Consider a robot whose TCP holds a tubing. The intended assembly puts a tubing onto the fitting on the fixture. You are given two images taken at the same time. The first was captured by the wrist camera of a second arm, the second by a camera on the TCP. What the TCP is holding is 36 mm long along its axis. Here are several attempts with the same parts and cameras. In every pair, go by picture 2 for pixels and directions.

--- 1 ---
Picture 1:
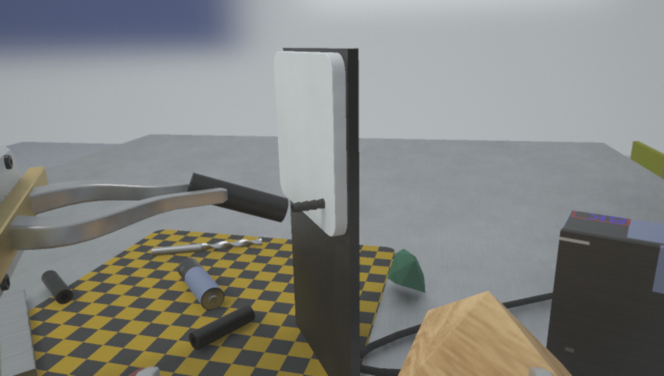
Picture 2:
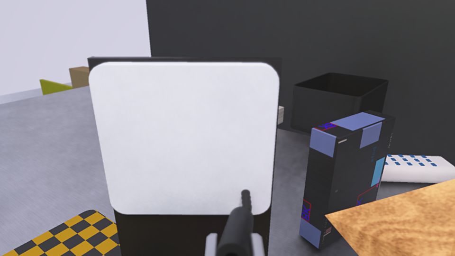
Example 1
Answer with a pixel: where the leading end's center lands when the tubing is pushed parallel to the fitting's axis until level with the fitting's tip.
(241, 214)

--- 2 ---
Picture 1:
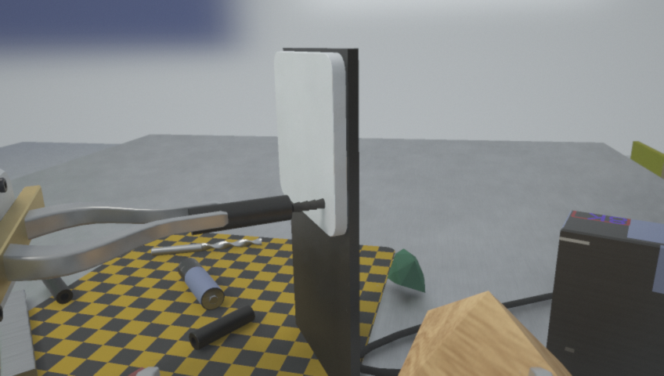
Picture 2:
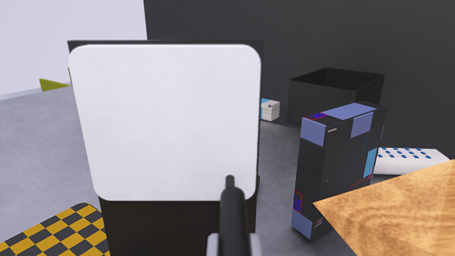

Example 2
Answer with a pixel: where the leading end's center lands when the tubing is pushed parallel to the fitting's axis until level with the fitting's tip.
(232, 193)

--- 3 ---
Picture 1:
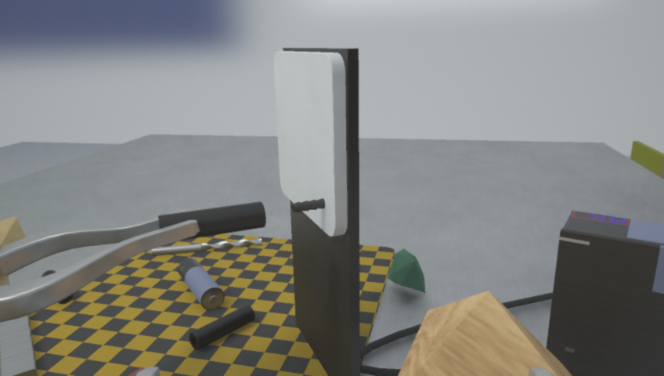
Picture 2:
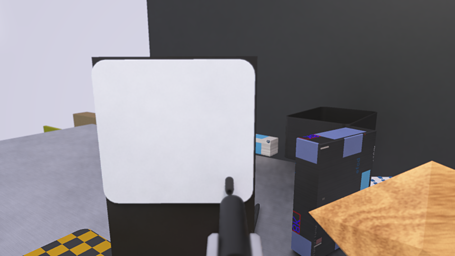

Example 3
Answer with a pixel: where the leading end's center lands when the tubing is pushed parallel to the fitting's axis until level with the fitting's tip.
(231, 192)
